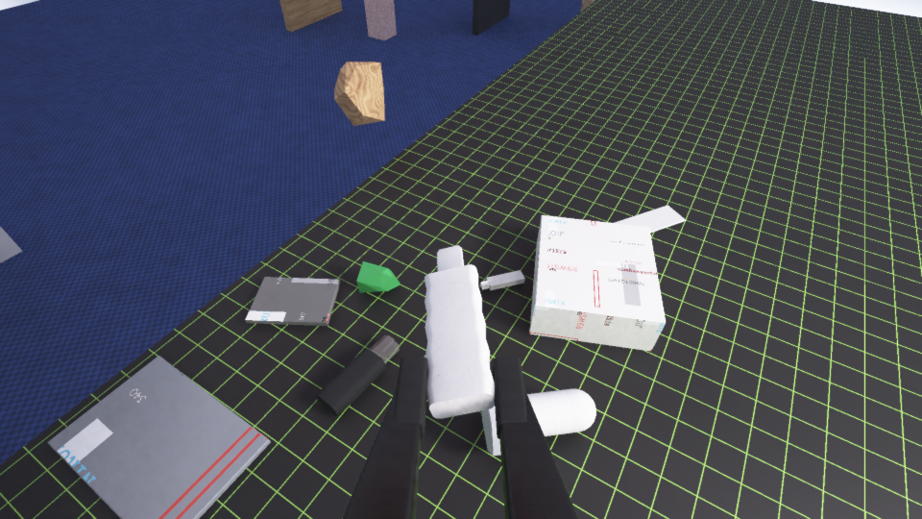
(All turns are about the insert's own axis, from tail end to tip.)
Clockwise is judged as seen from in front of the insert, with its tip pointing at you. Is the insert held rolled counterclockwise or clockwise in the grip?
clockwise
